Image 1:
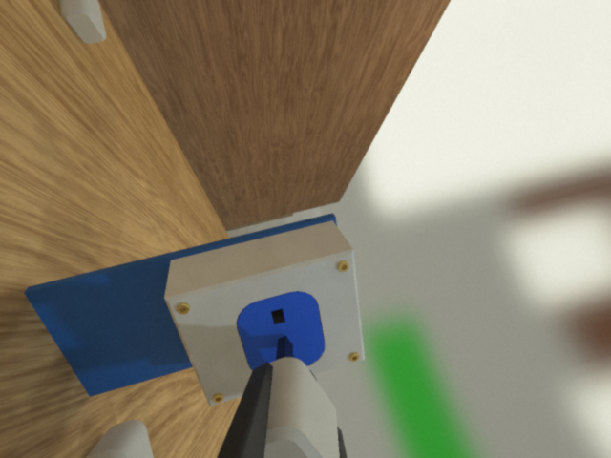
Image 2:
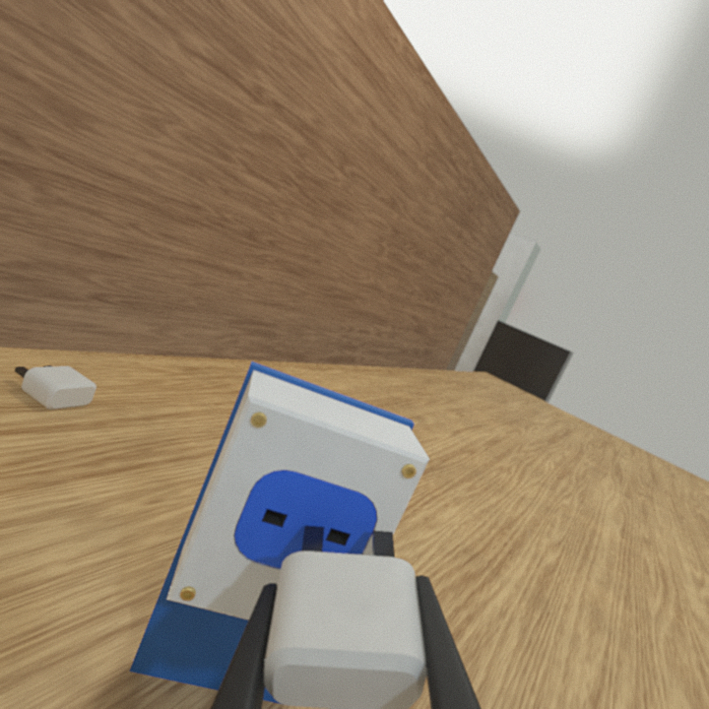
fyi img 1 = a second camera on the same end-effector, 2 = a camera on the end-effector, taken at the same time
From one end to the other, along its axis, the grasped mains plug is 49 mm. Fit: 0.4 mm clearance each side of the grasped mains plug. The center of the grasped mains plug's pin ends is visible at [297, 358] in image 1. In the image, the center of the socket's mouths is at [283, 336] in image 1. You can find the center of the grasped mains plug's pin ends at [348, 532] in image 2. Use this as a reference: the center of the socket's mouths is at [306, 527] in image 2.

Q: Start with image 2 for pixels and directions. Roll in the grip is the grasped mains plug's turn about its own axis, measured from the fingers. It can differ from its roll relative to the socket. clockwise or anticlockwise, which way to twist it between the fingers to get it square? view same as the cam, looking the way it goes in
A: anticlockwise
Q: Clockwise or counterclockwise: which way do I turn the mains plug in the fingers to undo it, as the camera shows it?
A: counterclockwise
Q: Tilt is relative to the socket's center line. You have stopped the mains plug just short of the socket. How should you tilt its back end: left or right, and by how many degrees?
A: Right, 9°
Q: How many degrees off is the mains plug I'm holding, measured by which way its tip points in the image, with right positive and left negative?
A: 9°
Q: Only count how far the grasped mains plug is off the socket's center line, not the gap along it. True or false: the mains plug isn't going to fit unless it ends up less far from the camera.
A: True
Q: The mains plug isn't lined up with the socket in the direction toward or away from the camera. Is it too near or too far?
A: Too far
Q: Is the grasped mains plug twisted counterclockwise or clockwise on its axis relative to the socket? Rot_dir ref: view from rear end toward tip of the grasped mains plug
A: counterclockwise
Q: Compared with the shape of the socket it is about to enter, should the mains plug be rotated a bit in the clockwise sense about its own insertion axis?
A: Yes
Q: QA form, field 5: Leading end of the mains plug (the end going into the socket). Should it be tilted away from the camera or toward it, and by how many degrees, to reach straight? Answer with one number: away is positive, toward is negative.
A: 10°
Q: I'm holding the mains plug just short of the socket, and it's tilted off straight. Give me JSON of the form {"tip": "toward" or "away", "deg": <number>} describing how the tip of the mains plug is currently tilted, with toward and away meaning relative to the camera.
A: {"tip": "toward", "deg": 10}
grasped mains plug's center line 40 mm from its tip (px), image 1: [295, 446]
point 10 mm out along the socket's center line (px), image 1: [287, 353]
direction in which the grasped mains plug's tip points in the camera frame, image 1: [0.01, -0.42, 0.91]
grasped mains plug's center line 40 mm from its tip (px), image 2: [345, 651]
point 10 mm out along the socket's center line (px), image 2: [308, 546]
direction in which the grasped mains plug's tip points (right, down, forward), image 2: [0.01, -0.42, 0.91]
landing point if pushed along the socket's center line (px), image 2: [347, 528]
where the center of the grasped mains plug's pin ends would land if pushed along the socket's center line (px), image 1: [296, 355]
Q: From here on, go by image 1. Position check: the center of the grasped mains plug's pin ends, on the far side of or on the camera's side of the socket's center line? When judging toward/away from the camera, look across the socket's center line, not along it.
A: far side
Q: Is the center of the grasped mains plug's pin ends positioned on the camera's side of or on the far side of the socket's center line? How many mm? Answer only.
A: far side, 12.8 mm
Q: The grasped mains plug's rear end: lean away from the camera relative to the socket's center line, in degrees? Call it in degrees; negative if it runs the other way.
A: -4
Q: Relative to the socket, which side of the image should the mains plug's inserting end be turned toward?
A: Left
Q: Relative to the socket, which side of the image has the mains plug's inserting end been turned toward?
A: Right
